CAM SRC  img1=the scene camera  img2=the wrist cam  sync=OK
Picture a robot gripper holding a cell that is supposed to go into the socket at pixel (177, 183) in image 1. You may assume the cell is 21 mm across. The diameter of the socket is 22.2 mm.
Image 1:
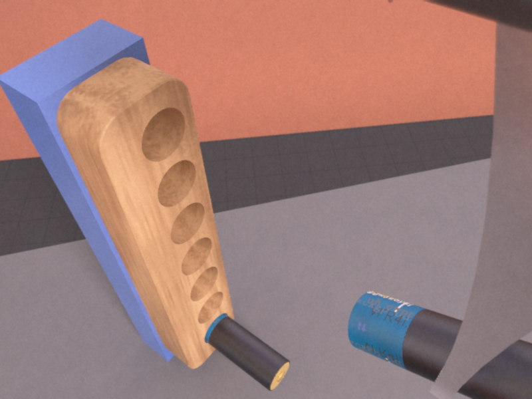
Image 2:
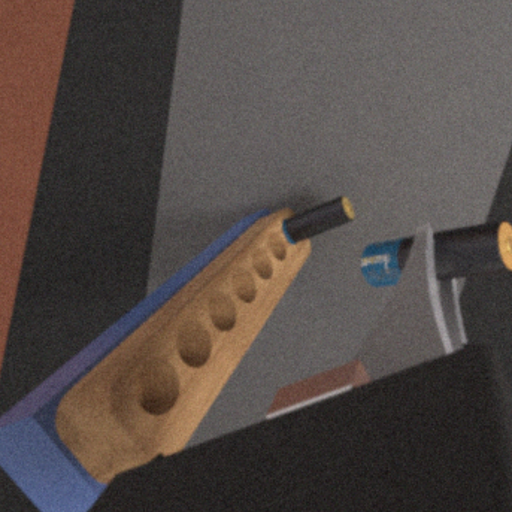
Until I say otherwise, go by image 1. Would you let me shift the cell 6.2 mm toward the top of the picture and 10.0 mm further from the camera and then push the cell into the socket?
No. That move goes the wrong way. Swing the cell's tail end 11 degrees toward the bottom of the picture and 23 degrees further from the camera, pivoting on its tip. Shift the cell 6.2 mm toward the top of the picture and 10.0 mm nearer to the camera. Then slide it straight in.
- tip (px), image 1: [364, 319]
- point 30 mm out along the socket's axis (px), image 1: [230, 216]
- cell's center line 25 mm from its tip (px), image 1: [429, 343]
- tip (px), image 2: [375, 264]
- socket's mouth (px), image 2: [194, 343]
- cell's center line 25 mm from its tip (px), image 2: [417, 258]
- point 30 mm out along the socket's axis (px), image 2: [249, 322]
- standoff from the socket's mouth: 93.1 mm
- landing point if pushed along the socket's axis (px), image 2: [208, 330]
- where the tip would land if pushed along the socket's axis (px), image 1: [180, 202]
